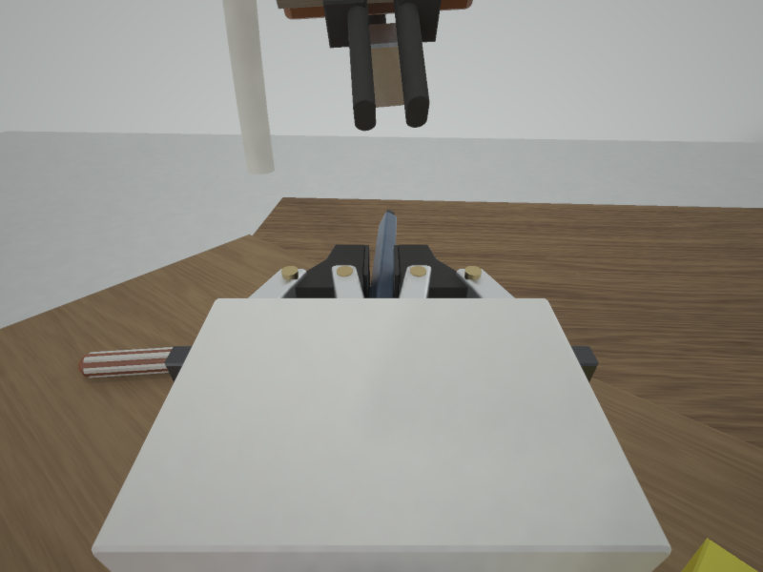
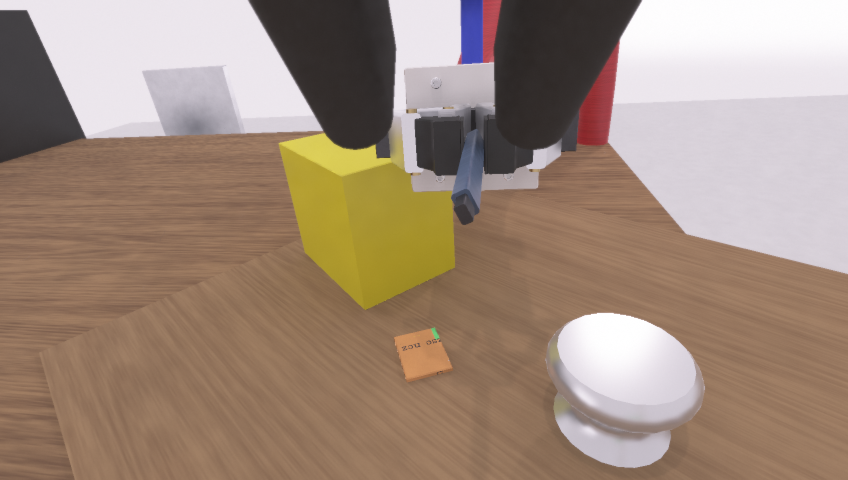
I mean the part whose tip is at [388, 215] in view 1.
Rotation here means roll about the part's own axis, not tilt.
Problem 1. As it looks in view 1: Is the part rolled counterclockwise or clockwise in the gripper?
Clockwise

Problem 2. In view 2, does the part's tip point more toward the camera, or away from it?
Toward
